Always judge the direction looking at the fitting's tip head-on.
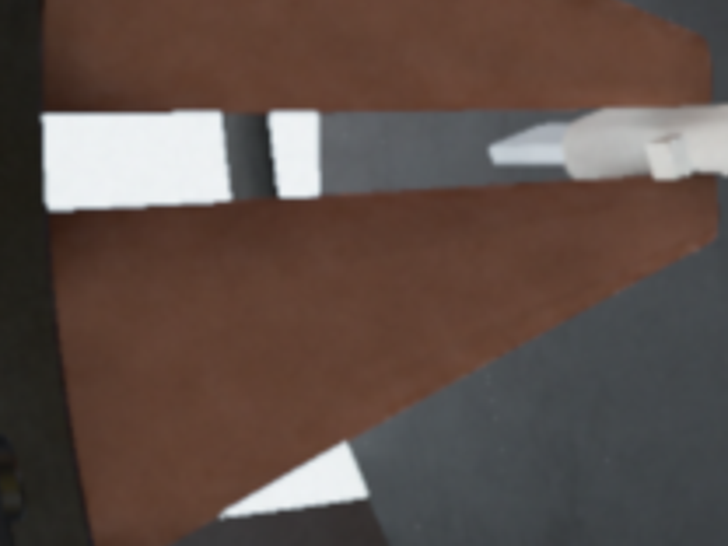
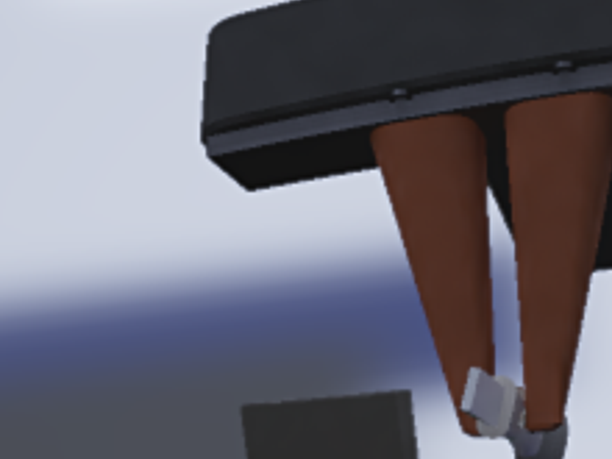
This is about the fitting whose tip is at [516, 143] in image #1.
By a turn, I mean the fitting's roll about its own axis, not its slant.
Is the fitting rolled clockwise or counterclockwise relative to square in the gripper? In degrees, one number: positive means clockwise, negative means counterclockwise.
17

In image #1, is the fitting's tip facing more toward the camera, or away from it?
Away
